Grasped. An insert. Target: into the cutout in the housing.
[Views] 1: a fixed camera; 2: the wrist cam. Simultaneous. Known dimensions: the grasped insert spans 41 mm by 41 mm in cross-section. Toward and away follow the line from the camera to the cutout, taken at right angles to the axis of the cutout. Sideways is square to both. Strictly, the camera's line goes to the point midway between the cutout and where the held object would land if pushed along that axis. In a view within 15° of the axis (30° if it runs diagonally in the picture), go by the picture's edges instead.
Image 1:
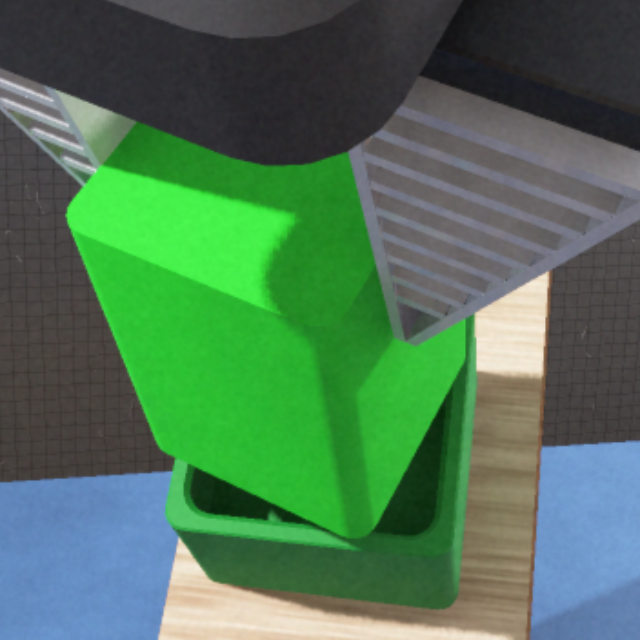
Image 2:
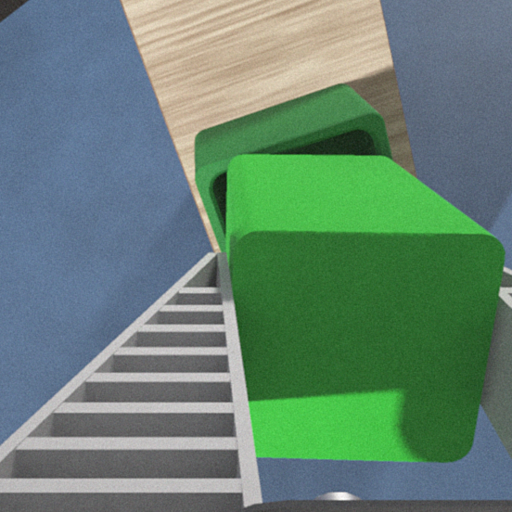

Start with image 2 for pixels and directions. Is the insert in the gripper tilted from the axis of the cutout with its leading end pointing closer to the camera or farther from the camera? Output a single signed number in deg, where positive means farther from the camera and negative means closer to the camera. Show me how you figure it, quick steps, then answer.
Leading end at [306, 235]
50 mm back along its center line: [345, 323]
If it were straight, that would be at [352, 352]
The difference has a component of 29.0 px closer to the camera
At about 4.59 px/mm, that's 29.0 / 4.59 = 6.3 mm
Its rear end leans asin(6.3 / 50) = 7° that way, so its leading end points farther from the camera
=> 7

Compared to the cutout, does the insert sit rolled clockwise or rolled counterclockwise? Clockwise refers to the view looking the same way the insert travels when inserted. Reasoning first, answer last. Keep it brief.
Across its leading end, its midline runs from [226, 233] to [388, 236]
Matched to the cutout, that would run from [229, 258] to [386, 210]
So it's rolled about 19° clockwise
=> Clockwise
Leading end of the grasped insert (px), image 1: [312, 393]
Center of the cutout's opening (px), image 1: [324, 405]
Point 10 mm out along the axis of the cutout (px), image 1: [317, 382]
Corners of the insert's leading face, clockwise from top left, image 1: [268, 263], [473, 344], [364, 546], [146, 443]
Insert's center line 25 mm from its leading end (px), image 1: [297, 311]
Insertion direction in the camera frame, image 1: [0.12, 0.52, 0.85]
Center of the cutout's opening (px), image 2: [309, 225]
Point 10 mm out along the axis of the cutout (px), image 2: [316, 242]
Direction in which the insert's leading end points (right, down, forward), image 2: [0.04, -0.31, 0.95]
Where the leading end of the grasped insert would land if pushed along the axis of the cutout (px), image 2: [303, 226]
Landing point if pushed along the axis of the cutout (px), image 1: [315, 404]

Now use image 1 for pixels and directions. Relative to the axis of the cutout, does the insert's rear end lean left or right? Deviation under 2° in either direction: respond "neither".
Right

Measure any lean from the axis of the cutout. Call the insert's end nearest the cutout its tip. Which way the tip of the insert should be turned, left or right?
It should be turned to the right.
